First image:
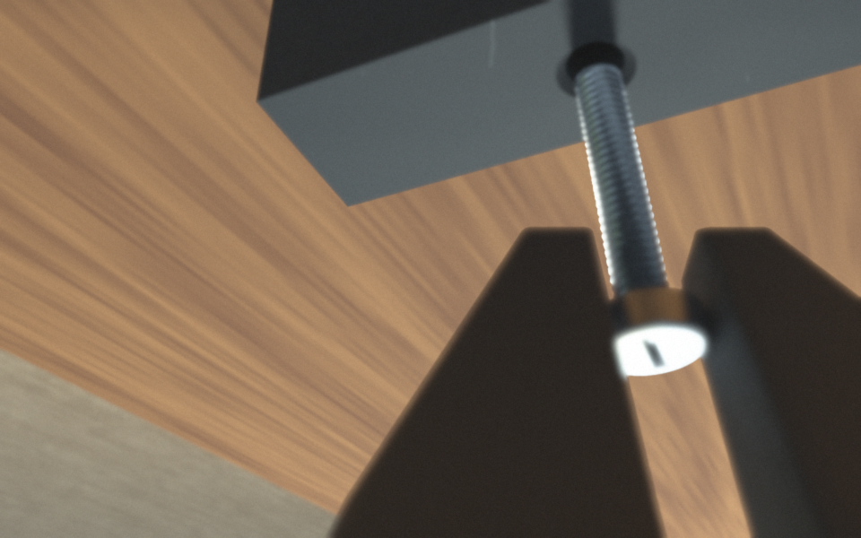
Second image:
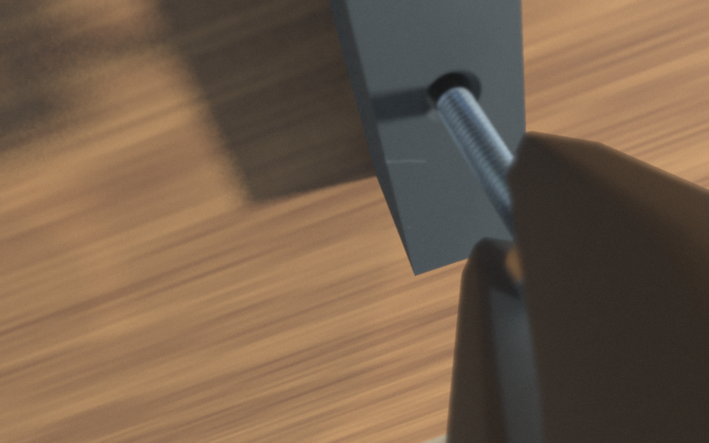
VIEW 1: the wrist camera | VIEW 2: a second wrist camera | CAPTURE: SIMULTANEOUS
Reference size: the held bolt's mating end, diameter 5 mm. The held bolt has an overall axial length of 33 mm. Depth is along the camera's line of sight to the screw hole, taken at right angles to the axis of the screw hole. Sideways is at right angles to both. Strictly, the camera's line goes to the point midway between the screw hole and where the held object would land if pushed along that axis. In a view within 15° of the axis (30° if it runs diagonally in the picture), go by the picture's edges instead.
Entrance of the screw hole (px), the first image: [595, 71]
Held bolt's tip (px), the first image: [597, 79]
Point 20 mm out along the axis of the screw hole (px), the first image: [618, 220]
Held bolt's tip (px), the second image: [453, 102]
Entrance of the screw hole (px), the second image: [451, 96]
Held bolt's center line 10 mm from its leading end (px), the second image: [481, 146]
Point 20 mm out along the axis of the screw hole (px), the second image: [507, 194]
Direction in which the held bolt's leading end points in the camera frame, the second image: [-0.24, -0.67, 0.70]
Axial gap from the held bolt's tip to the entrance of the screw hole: 1.4 mm
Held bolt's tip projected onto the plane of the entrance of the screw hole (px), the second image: [450, 96]
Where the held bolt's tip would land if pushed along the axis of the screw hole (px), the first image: [596, 70]

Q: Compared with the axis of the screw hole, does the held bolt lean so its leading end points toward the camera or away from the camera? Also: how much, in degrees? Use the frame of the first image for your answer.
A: Toward, 1°

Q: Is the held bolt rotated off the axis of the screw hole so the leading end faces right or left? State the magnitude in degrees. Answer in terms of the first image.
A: Left, 2°

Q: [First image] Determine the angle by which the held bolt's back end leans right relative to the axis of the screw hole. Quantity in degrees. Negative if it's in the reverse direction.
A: 2
